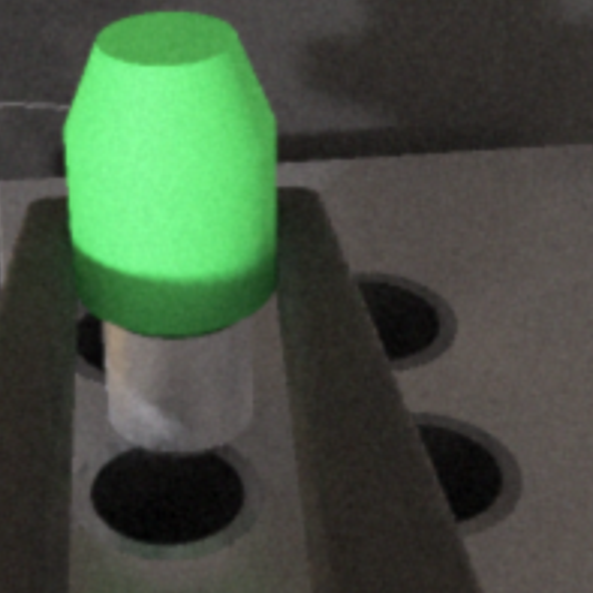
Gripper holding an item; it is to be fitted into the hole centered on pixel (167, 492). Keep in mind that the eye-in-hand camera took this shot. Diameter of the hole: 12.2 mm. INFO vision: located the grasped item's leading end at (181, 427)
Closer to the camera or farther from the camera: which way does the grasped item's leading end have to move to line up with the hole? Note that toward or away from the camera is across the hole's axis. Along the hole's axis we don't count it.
closer
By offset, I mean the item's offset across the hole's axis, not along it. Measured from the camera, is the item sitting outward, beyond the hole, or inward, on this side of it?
Outward
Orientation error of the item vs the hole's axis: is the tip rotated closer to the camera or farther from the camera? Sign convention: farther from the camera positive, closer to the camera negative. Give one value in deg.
-4.3
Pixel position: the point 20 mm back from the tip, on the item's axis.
(173, 213)
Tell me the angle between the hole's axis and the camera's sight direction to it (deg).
48.5
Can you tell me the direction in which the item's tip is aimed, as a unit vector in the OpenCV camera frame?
[0.05, 0.88, 0.47]
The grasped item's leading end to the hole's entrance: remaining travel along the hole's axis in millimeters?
0.5 mm
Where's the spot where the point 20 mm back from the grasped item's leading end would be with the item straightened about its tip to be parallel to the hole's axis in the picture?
(181, 223)
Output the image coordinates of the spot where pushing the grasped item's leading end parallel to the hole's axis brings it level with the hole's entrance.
(181, 432)
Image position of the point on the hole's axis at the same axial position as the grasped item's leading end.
(167, 488)
